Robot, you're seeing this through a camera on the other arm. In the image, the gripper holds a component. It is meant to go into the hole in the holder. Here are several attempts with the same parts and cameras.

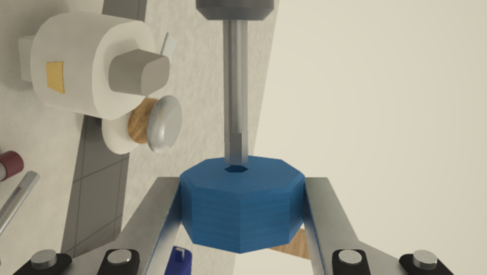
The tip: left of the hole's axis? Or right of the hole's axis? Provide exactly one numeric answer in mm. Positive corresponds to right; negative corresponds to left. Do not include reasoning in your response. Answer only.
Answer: 0
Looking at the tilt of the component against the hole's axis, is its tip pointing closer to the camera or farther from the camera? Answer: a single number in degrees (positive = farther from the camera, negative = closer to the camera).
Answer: 0
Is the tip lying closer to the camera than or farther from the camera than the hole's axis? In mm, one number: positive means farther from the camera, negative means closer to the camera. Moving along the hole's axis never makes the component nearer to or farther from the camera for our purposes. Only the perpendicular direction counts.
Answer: 0
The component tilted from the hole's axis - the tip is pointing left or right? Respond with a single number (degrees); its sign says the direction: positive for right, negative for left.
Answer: 0
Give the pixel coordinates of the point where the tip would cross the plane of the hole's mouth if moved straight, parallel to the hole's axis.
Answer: (236, 169)

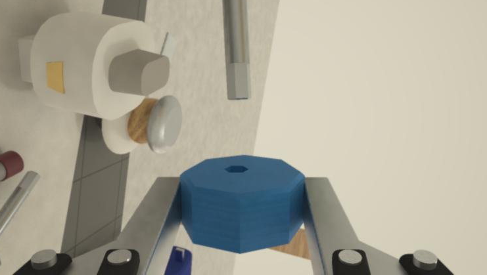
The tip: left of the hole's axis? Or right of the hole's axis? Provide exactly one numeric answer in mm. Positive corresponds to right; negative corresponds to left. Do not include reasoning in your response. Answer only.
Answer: +1
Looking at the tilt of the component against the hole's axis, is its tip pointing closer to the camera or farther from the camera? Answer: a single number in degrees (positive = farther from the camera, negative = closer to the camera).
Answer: -10
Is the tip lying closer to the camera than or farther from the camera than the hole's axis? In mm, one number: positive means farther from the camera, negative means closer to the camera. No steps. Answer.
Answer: -3
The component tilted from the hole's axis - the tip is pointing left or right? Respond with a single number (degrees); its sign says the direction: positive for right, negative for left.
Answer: +3
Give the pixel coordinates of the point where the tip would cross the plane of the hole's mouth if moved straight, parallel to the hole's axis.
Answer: (239, 172)

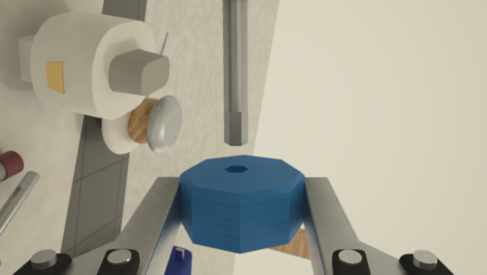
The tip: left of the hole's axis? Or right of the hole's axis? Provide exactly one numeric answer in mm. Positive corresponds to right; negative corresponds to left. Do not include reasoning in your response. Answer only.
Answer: 0
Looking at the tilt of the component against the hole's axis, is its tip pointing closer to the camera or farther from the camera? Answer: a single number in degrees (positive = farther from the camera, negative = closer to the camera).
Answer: 0
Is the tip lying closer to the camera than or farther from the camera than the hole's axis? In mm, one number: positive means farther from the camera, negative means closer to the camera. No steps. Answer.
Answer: 0
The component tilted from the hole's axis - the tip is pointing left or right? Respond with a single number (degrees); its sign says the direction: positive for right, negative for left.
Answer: 0
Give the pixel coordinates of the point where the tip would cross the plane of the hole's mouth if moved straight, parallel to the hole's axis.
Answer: (236, 169)

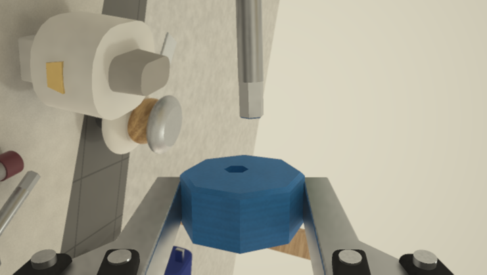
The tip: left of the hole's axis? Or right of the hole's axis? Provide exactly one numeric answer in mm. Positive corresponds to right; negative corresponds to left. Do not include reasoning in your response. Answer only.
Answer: +4
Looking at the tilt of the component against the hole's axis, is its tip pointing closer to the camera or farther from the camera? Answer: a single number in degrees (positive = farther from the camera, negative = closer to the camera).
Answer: -1
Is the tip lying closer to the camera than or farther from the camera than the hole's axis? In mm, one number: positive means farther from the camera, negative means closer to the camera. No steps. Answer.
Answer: -5
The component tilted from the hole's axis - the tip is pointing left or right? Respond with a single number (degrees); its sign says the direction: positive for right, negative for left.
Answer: +2
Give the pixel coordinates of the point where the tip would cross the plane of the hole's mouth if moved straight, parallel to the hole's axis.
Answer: (251, 175)

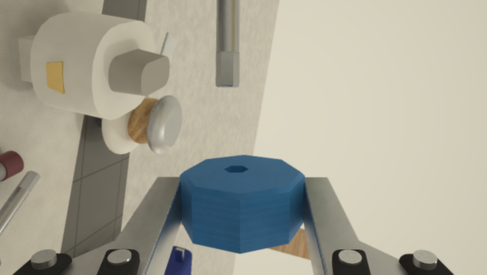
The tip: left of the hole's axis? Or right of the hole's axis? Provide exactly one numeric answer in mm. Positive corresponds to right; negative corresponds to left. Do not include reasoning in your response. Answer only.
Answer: -2
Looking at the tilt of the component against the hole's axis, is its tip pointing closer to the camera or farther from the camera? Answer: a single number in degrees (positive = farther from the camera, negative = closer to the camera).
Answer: -12
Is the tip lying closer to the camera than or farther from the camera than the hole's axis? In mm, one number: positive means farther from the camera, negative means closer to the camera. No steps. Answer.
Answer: +4
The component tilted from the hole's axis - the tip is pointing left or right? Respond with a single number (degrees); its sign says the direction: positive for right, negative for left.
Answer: -1
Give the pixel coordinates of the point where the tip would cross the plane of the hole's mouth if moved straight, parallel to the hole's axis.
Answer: (228, 165)

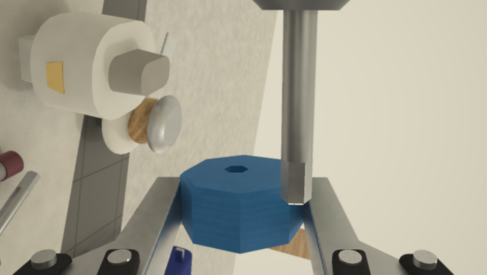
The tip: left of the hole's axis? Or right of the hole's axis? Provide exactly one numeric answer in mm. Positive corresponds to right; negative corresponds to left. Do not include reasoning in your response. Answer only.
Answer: +15
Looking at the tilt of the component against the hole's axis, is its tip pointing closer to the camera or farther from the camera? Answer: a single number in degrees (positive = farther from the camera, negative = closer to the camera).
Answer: +2
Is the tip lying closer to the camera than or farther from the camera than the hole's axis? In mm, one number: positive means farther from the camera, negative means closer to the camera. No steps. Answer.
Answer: -31
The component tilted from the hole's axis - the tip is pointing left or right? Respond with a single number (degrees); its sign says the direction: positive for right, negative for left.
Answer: 0
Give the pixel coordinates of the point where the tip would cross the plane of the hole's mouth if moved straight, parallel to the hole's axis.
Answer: (295, 213)
